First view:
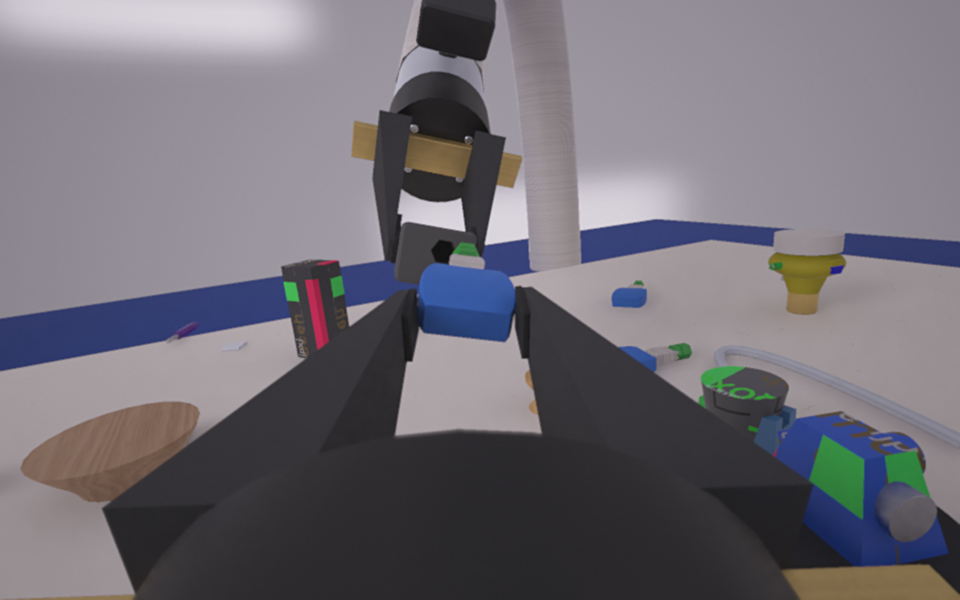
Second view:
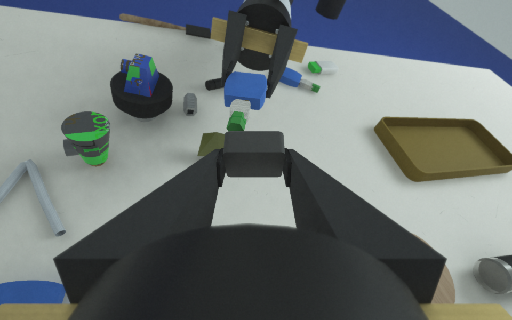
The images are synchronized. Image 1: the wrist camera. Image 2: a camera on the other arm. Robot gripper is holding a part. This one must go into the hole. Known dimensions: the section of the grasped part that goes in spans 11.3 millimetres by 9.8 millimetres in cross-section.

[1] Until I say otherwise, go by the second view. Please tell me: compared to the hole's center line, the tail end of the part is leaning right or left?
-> Right
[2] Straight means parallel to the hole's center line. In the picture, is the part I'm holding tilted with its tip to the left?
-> Yes
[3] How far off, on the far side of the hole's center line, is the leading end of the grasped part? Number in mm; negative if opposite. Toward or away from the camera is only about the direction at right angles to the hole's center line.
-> -0.5
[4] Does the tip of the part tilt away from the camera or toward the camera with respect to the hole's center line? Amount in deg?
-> 14° toward
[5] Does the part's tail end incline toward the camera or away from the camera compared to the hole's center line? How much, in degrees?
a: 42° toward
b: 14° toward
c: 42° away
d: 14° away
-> d
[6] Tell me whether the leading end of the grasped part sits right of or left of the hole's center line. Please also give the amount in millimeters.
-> 8.8 mm left
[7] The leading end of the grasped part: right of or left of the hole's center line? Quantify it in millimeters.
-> 8.8 mm left
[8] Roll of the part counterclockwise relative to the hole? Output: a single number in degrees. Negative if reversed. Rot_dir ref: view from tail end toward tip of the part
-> 3
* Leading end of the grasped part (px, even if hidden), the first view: (466, 253)
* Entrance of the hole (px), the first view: (443, 252)
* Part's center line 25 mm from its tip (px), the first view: (466, 272)
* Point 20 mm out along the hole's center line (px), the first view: (448, 254)
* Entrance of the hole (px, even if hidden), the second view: (249, 140)
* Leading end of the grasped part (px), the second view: (235, 129)
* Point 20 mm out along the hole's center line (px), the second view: (249, 116)
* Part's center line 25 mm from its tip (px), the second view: (240, 108)
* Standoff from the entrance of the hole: 8.0 mm
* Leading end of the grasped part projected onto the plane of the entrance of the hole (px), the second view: (234, 139)
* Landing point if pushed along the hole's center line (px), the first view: (463, 252)
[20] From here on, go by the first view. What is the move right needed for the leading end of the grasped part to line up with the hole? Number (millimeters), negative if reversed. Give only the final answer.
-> -8.8
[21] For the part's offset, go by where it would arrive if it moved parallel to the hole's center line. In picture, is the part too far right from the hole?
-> Yes
